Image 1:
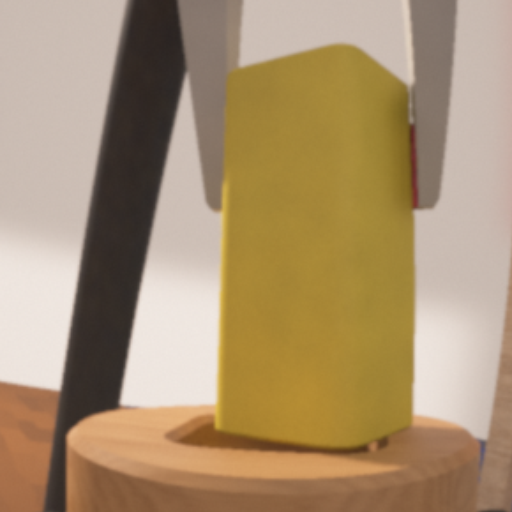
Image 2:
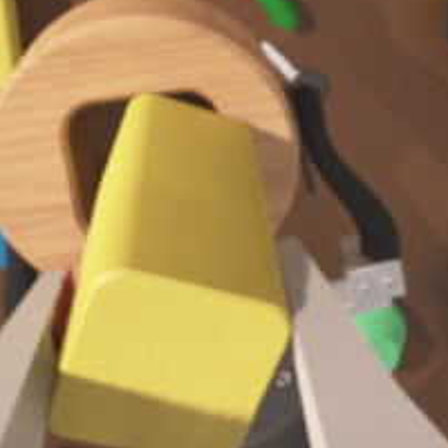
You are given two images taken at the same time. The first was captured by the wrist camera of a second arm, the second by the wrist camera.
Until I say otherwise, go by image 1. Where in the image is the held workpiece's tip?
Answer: (316, 430)

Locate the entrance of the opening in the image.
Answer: (282, 430)

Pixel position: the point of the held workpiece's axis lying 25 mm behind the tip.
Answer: (320, 300)

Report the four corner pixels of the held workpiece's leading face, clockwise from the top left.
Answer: (209, 431), (293, 414), (415, 424), (349, 451)

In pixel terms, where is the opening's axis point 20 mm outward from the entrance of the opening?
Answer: (285, 327)

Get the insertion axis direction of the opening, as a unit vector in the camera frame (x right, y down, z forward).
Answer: [-0.03, 0.96, -0.27]

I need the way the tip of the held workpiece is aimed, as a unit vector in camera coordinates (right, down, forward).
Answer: [-0.03, 0.96, -0.27]

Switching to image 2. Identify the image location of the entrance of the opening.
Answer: (150, 169)

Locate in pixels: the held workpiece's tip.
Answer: (176, 161)

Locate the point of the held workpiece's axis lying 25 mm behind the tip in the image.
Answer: (174, 215)

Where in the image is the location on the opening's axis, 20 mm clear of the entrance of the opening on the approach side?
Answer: (145, 212)

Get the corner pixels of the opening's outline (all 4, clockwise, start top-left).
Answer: (60, 109), (216, 90), (232, 223), (86, 244)

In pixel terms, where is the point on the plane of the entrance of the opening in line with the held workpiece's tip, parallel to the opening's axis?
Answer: (176, 160)

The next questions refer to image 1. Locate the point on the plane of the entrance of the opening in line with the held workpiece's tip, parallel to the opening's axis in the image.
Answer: (316, 431)

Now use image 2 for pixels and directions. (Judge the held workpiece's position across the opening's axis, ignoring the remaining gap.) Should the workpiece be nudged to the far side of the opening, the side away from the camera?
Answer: Yes

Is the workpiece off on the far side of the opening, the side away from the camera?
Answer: No

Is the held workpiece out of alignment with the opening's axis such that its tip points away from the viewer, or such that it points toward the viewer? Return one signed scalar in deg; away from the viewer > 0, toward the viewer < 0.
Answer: 0

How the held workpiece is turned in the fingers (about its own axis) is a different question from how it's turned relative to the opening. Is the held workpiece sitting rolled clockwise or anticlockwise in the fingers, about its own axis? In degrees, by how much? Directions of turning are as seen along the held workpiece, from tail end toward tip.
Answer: 26° clockwise

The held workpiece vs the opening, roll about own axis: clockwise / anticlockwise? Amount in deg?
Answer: 26° clockwise
